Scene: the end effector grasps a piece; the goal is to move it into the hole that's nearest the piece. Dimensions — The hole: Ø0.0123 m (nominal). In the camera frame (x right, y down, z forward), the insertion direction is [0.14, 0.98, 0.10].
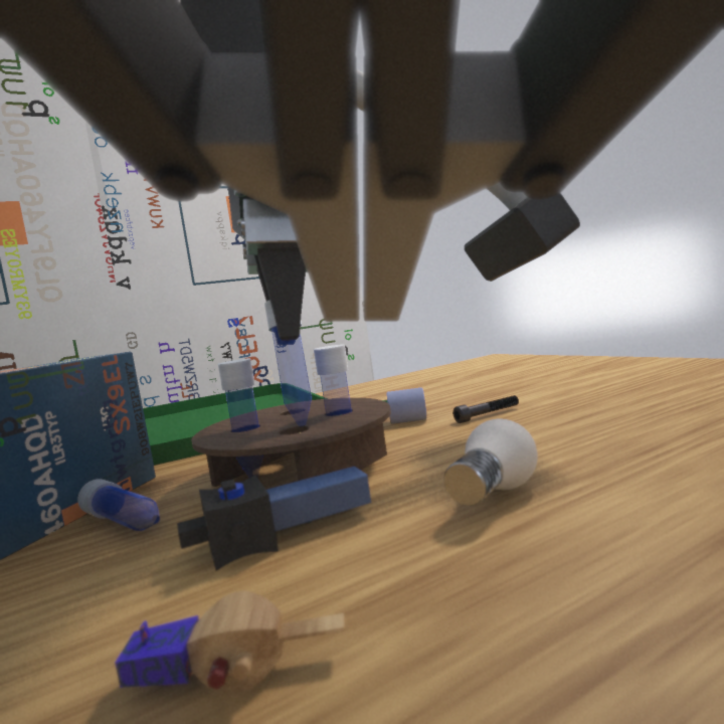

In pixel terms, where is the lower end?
(302, 425)
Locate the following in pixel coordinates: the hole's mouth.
(293, 430)
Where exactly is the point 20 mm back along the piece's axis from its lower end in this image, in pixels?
(294, 378)
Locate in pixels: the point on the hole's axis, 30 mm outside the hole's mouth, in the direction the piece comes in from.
(282, 356)
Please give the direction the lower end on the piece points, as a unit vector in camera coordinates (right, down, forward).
[0.19, 0.97, -0.14]
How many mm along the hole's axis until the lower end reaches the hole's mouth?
0.5 mm
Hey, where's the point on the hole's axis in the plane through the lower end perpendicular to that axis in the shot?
(293, 429)
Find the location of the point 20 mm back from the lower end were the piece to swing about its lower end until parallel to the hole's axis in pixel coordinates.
(294, 377)
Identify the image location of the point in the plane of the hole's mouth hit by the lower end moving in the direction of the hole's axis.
(302, 427)
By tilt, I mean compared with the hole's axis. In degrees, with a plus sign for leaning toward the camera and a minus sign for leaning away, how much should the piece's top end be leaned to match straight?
+14°
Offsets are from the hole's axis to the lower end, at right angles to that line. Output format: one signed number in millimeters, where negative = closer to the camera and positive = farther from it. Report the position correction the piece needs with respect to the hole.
-3.4
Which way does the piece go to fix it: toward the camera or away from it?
Toward the camera, 3.4 mm.
